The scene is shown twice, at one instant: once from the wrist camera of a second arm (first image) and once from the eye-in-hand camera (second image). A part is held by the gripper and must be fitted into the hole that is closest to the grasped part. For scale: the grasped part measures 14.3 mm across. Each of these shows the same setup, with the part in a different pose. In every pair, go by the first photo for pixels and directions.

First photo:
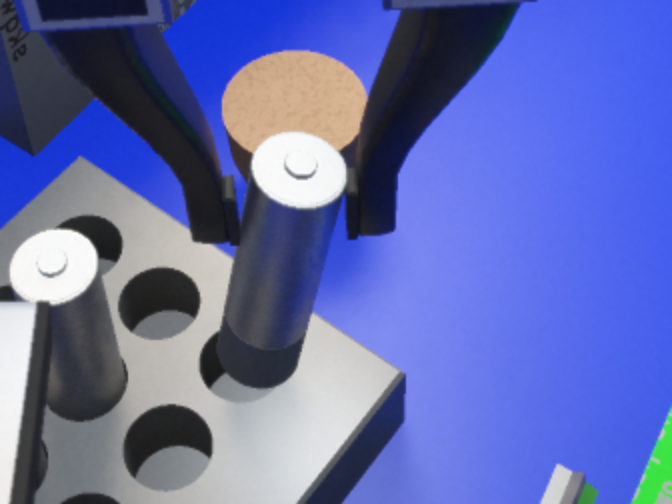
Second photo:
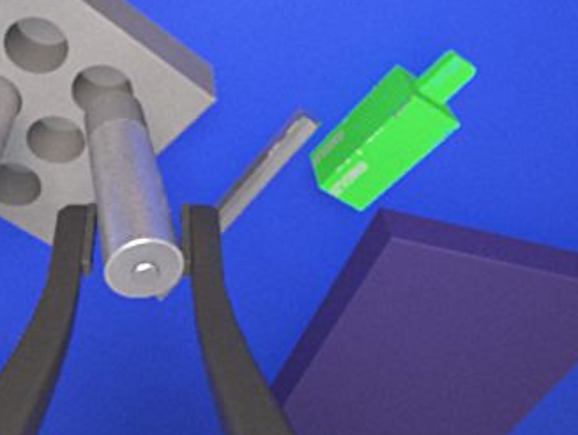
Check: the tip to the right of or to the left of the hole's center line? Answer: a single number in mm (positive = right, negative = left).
3.0
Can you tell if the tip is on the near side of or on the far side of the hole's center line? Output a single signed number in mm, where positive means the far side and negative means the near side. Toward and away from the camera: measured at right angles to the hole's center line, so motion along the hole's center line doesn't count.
-2.5
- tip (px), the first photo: (258, 351)
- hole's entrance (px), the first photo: (242, 362)
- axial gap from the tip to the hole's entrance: 6.9 mm

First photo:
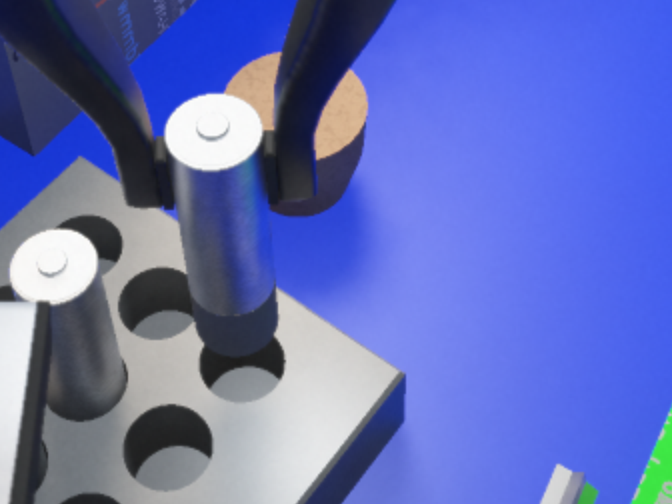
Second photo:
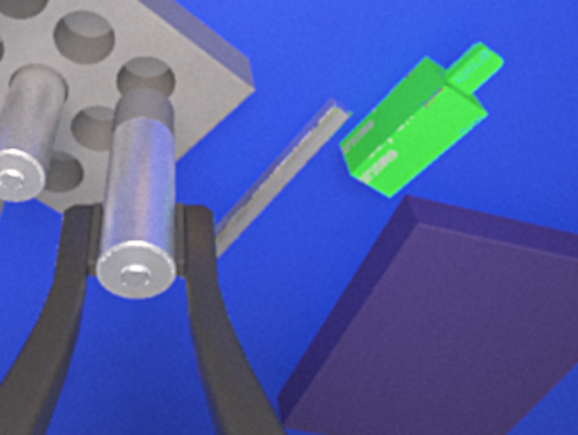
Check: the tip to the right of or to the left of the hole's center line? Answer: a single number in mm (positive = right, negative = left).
0.0
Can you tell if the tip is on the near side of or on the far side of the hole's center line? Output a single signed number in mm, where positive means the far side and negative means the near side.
0.0
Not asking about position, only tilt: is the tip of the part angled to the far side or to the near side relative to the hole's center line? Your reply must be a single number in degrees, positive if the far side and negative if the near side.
0
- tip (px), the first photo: (236, 319)
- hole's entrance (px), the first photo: (242, 362)
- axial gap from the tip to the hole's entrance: 13.6 mm

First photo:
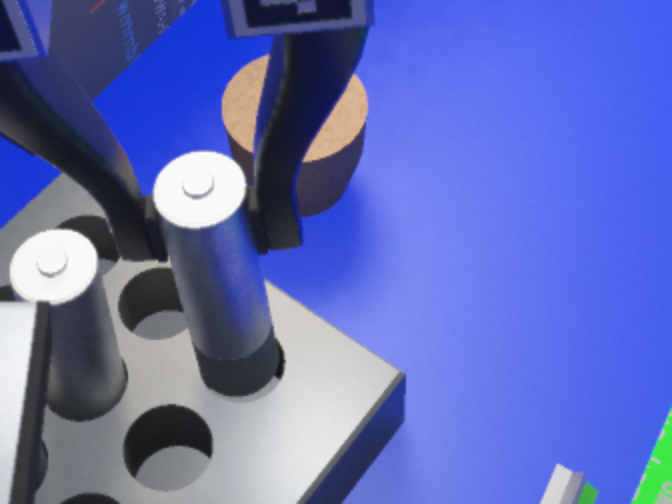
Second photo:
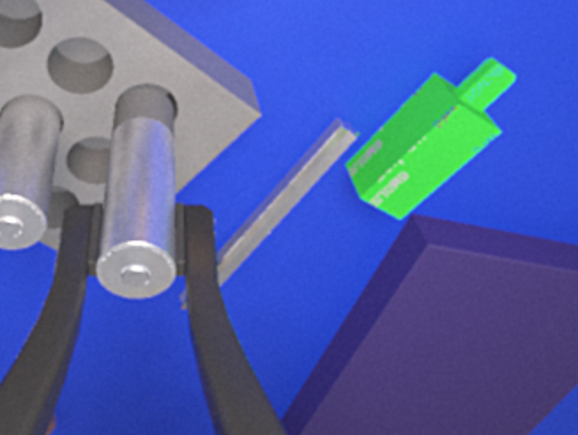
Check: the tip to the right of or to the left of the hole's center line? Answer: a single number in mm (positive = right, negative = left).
-0.5
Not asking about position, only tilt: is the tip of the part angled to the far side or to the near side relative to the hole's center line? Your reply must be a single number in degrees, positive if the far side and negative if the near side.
0
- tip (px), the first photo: (238, 360)
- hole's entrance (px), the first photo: (242, 362)
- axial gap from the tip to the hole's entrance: 0.7 mm
